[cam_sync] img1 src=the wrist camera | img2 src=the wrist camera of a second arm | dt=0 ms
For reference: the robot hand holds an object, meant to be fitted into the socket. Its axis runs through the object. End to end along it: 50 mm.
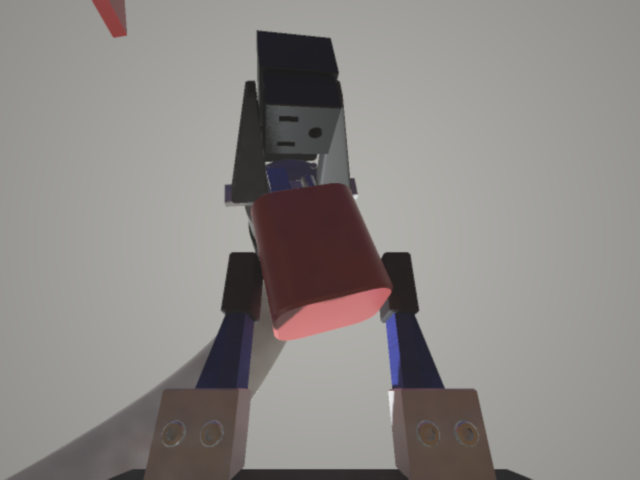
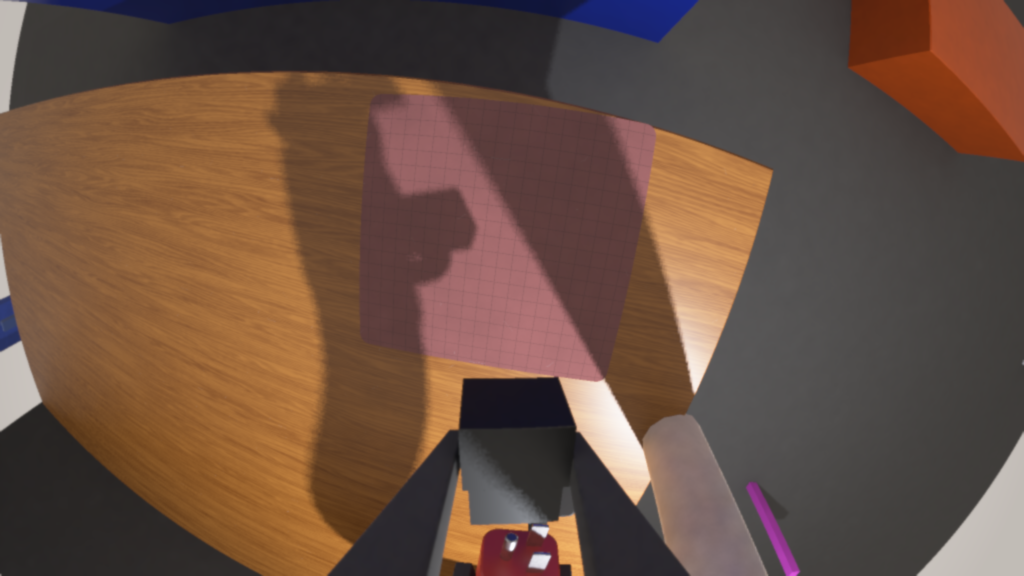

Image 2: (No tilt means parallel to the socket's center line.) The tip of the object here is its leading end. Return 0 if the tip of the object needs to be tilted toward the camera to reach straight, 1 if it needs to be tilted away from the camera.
1
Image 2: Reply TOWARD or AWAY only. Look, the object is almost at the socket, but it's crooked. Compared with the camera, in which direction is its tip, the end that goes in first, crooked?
TOWARD
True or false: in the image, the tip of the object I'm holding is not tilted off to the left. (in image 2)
True
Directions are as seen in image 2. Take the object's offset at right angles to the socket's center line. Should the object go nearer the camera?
Yes
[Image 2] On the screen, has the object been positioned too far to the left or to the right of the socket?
It has been positioned too far to the right.
